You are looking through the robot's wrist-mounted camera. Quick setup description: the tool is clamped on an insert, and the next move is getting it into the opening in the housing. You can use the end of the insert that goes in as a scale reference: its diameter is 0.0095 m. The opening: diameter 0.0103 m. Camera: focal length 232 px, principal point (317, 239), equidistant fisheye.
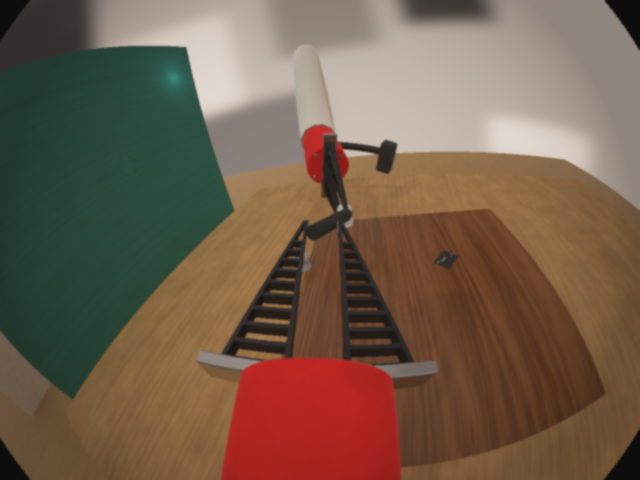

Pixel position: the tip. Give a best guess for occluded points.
(348, 213)
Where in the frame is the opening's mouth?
(345, 221)
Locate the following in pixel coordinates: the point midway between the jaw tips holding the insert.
(323, 222)
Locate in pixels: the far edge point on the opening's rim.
(346, 225)
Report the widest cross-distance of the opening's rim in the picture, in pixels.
11 px
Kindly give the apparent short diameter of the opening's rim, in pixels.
9 px
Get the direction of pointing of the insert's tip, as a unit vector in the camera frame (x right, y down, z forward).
[0.54, -0.32, 0.78]
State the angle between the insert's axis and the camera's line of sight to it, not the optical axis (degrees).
29°
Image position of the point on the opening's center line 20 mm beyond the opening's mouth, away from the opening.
(347, 233)
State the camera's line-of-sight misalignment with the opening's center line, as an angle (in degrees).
32°
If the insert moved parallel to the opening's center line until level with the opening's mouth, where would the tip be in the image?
(347, 208)
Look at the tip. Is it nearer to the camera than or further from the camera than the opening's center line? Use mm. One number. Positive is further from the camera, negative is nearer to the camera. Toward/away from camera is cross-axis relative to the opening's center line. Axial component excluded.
-13.7
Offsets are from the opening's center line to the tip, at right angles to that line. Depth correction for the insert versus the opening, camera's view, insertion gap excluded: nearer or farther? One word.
farther
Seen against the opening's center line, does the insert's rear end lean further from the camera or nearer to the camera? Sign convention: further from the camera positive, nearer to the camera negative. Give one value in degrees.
-19
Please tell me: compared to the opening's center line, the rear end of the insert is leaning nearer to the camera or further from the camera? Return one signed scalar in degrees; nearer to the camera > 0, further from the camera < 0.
19
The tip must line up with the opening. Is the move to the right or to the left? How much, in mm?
Left, 3.0 mm
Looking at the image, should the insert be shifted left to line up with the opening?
Yes
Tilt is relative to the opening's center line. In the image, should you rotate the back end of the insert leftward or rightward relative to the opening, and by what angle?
Rightward, 27°
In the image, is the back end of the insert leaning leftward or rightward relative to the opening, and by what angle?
Leftward, 27°
